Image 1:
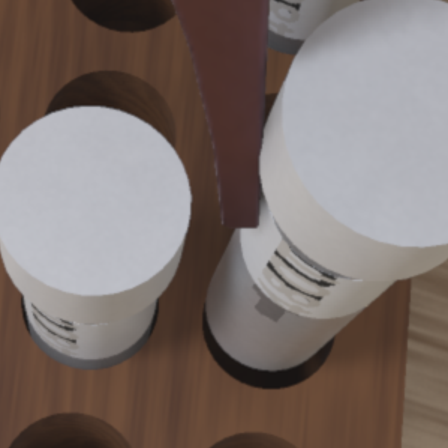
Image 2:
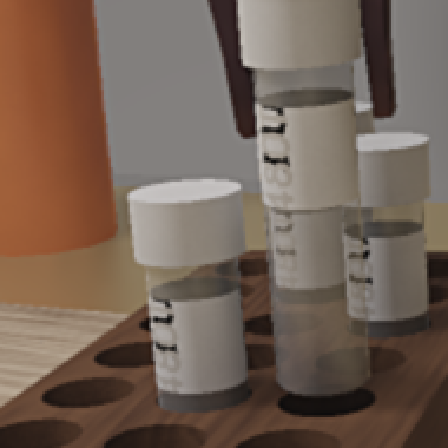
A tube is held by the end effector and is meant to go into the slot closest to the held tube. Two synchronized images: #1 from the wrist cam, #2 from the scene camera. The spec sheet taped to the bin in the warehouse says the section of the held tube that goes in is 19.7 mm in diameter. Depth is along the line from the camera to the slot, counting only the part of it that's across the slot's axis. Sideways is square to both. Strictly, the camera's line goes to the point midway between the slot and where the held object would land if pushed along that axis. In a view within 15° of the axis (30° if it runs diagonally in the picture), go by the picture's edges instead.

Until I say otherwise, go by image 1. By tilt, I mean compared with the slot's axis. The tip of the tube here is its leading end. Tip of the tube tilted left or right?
Left

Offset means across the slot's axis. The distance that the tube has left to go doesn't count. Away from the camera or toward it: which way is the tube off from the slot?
away

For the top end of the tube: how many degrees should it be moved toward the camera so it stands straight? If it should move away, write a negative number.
-3°

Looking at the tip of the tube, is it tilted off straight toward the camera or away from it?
Away
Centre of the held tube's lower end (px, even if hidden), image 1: (269, 307)
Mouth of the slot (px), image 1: (269, 323)
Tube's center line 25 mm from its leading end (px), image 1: (298, 269)
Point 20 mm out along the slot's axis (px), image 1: (289, 287)
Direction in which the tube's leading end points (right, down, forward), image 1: [-0.12, 0.13, 0.98]
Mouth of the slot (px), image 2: (326, 400)
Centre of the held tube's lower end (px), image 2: (323, 381)
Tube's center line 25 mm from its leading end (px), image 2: (316, 269)
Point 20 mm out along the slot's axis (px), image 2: (320, 310)
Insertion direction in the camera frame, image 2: [0.07, 0.95, 0.30]
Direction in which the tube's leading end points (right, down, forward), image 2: [0.07, 0.93, 0.35]
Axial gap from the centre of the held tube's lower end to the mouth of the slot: 3.8 mm
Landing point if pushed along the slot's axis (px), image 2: (325, 398)
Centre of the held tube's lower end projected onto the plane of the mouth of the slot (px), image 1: (265, 314)
